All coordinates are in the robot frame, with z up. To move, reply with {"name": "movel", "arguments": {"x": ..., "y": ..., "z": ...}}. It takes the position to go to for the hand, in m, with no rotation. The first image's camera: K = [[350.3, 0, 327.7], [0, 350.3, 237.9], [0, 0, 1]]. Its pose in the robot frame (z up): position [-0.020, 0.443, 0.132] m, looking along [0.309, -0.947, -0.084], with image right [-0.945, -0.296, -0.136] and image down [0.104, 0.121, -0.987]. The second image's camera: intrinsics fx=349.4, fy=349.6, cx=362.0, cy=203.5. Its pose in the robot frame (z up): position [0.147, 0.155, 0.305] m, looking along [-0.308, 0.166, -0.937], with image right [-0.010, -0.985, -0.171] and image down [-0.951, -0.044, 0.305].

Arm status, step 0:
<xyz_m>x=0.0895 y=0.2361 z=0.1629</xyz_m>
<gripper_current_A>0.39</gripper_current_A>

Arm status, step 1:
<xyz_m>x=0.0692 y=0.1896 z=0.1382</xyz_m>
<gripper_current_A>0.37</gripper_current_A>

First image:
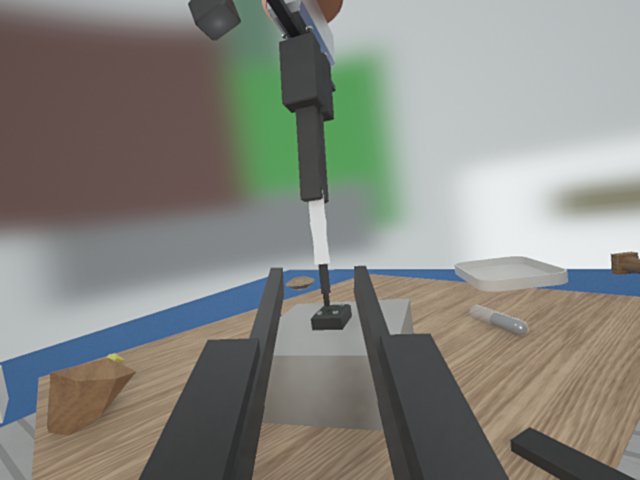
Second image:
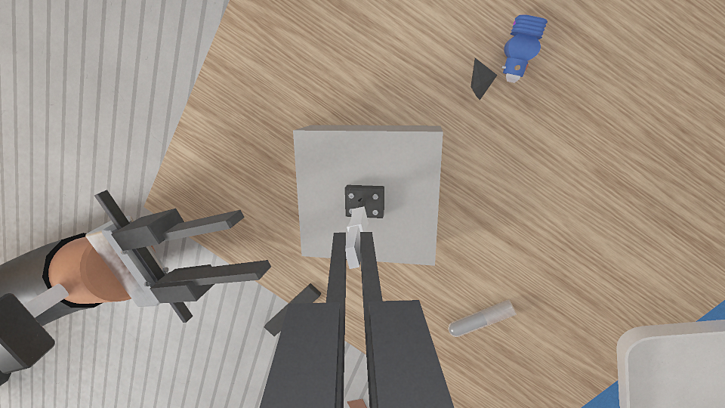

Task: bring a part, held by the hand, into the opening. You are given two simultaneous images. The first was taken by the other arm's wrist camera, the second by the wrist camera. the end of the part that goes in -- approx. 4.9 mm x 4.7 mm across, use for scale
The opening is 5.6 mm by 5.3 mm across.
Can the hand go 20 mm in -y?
{"name": "movel", "arguments": {"x": 0.0692, "y": 0.1696, "z": 0.1382}}
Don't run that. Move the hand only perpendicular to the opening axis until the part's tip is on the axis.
{"name": "movel", "arguments": {"x": 0.0683, "y": 0.1915, "z": 0.1382}}
